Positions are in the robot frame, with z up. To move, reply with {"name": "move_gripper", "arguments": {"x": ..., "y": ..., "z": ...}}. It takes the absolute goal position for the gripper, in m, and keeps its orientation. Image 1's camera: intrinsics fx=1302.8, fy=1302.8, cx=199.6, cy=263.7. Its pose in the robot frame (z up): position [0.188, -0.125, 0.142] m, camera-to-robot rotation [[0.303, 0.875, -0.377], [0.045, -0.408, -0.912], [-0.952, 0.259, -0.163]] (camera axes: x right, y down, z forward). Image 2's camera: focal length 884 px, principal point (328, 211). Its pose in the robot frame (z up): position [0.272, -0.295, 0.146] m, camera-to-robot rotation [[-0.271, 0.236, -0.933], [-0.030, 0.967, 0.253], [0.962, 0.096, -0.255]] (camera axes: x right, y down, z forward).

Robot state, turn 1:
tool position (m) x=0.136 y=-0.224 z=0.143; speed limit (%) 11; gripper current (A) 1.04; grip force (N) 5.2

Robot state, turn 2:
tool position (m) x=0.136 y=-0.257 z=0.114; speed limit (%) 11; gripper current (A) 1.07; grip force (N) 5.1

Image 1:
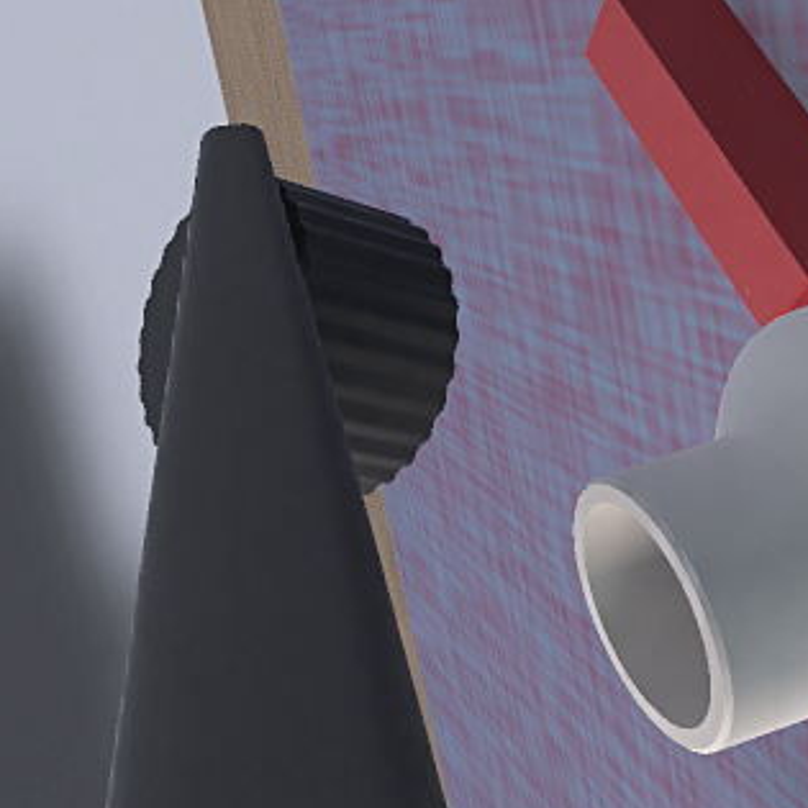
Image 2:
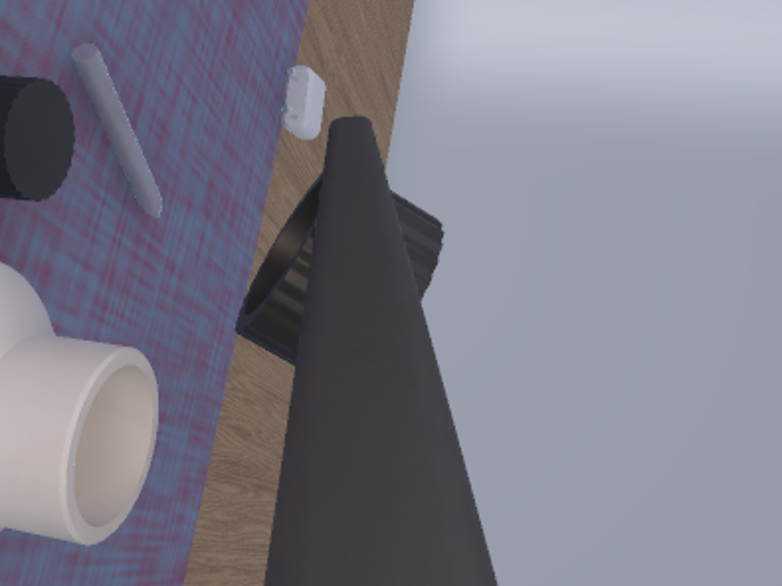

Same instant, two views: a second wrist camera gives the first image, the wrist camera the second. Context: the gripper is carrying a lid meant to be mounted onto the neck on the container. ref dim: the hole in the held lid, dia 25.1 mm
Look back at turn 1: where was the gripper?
x=0.136 y=-0.224 z=0.143
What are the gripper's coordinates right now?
x=0.136 y=-0.257 z=0.114
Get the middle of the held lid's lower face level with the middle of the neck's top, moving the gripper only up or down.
{"name": "move_gripper", "arguments": {"x": 0.136, "y": -0.257, "z": 0.104}}
